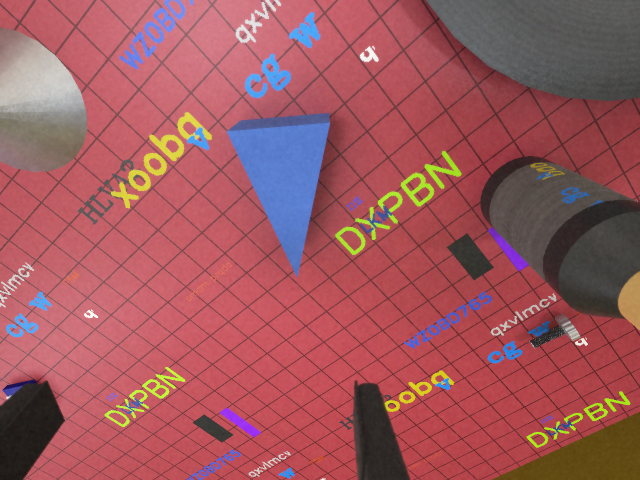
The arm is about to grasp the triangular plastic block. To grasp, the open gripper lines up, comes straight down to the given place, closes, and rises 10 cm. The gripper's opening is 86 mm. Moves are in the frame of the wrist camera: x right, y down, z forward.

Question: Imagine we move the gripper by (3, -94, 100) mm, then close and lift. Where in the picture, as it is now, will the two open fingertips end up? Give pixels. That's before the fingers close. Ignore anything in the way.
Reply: (188, 155) and (343, 154)

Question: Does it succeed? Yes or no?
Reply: Yes
